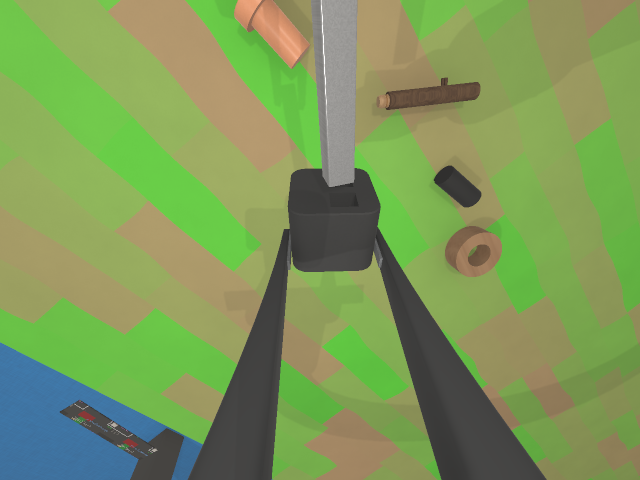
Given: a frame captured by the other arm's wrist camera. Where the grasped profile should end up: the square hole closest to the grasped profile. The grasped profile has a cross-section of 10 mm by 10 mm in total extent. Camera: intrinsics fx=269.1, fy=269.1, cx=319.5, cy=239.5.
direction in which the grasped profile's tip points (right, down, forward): [0.07, 0.75, 0.66]
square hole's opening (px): (343, 199)

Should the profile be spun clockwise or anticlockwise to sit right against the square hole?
clockwise

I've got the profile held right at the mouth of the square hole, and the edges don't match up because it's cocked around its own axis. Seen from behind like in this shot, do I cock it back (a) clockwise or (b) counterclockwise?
a

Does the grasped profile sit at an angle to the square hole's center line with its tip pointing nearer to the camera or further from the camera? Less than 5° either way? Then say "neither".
neither
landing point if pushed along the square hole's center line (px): (337, 199)

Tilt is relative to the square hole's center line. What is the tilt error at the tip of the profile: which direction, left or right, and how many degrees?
Right, 3.6°
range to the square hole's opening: 11.2 cm
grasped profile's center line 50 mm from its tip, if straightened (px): (345, 8)
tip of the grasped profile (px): (338, 178)

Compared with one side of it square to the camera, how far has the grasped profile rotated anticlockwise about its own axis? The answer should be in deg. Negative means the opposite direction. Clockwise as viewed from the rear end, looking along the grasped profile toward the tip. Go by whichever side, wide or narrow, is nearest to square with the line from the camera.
17.1
